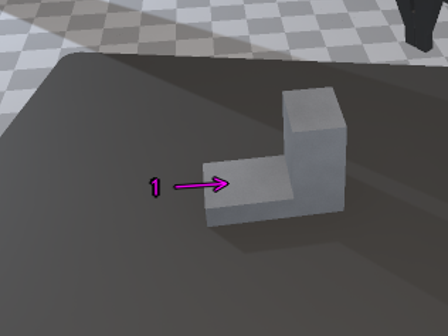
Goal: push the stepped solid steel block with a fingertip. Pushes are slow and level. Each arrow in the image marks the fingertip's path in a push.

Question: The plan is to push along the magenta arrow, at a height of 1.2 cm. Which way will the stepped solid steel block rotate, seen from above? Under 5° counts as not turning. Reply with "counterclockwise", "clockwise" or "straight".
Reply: straight
